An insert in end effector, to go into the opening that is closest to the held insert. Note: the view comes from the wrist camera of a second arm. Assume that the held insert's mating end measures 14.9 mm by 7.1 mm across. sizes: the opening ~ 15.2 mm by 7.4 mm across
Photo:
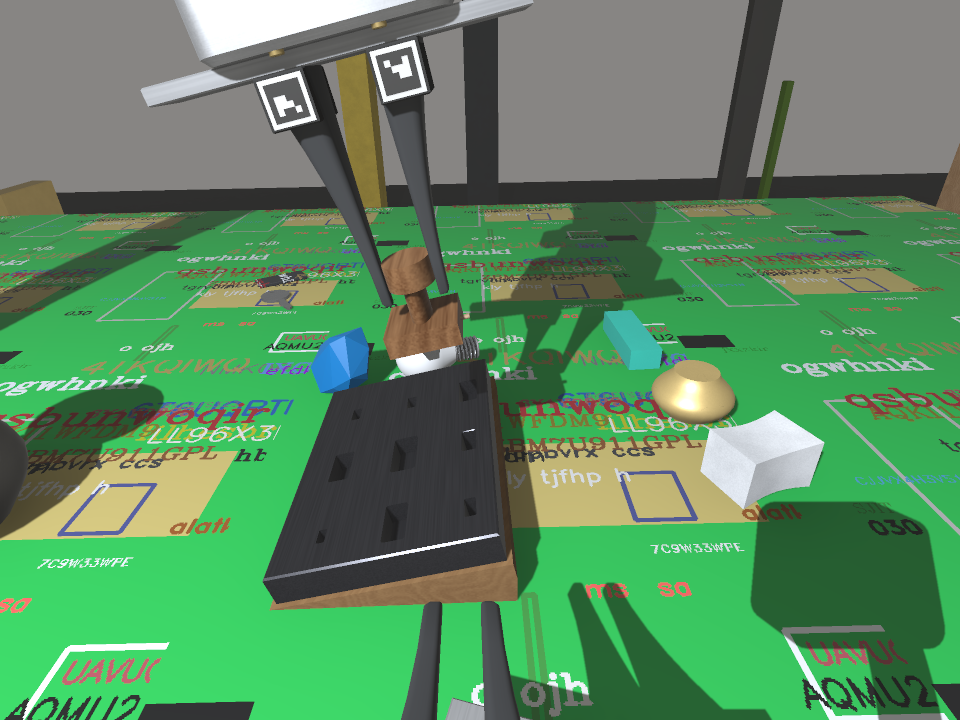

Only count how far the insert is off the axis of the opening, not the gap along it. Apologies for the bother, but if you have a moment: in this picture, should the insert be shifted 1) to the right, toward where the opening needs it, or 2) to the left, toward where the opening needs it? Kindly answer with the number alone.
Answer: 1
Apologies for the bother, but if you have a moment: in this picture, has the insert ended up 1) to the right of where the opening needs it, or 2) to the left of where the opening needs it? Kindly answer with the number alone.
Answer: 2
